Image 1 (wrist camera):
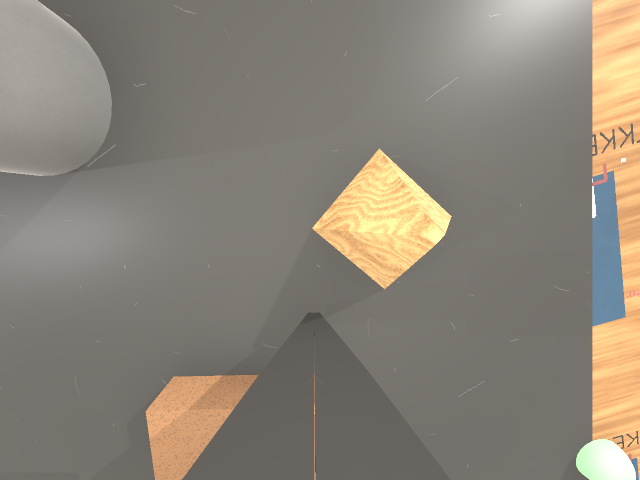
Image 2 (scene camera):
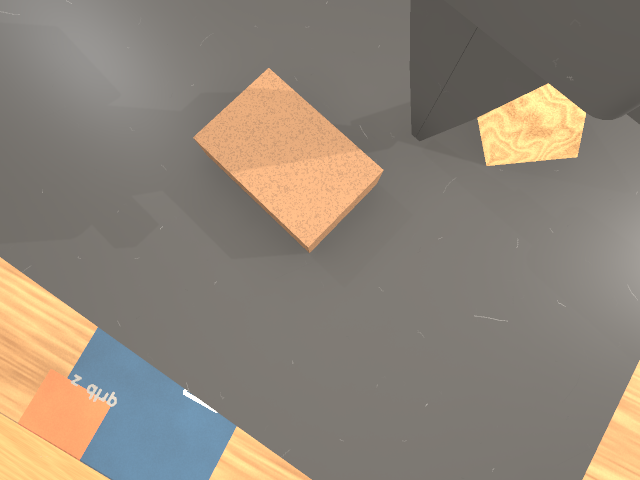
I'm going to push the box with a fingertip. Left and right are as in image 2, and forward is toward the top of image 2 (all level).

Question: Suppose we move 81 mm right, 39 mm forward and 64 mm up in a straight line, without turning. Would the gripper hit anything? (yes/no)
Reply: no
